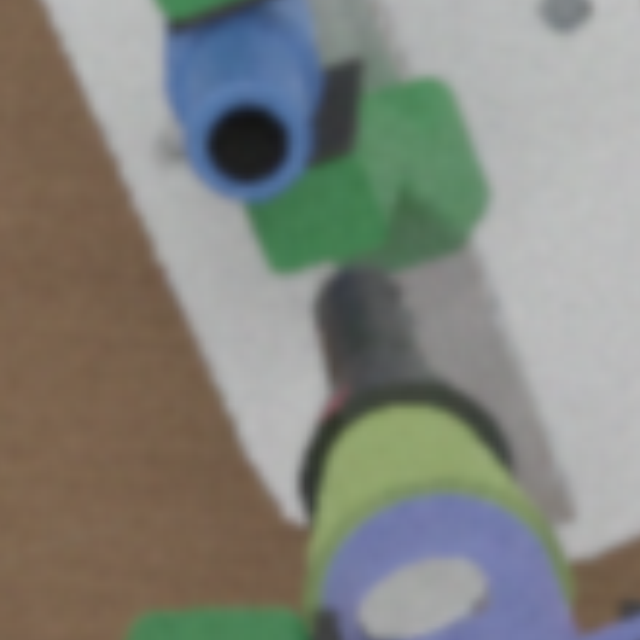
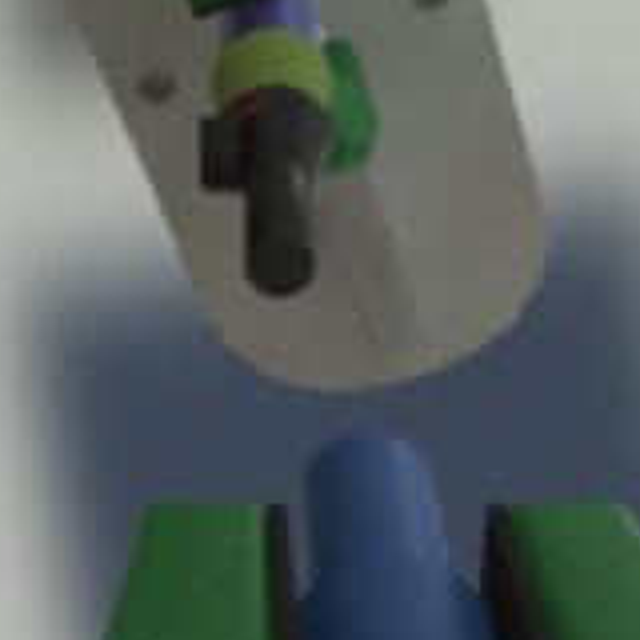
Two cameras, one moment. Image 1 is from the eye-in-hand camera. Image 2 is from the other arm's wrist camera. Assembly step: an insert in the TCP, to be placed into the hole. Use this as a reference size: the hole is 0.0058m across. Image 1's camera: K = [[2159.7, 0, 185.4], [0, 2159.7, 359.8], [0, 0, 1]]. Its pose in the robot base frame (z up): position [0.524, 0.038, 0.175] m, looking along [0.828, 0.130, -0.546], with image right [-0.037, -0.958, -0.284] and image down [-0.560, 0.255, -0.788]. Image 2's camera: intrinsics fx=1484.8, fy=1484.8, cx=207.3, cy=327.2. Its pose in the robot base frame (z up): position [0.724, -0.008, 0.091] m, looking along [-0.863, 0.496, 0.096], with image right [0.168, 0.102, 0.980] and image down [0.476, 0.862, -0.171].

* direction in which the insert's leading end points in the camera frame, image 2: [-0.02, 0.54, -0.84]
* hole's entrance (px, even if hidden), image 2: [364, 481]
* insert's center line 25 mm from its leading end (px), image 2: [273, 126]
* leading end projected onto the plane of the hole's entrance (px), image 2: [294, 426]
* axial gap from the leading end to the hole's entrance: 21 mm
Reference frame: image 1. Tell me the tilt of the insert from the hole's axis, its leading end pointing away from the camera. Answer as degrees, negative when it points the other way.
1.3
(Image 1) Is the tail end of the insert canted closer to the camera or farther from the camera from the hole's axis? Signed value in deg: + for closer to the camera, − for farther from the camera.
1.3
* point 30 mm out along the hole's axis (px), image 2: [331, 260]
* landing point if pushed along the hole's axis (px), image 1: [335, 183]
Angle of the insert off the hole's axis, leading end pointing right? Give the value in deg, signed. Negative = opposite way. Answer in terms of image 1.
-1.4
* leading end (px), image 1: [359, 306]
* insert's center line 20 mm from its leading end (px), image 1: [399, 457]
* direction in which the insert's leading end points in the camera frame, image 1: [-0.02, -0.39, 0.92]
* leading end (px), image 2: [280, 268]
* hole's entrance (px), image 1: [248, 144]
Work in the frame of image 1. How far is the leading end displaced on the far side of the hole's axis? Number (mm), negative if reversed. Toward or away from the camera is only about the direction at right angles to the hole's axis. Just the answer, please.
4
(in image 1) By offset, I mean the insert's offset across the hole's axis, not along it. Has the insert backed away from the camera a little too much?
Yes
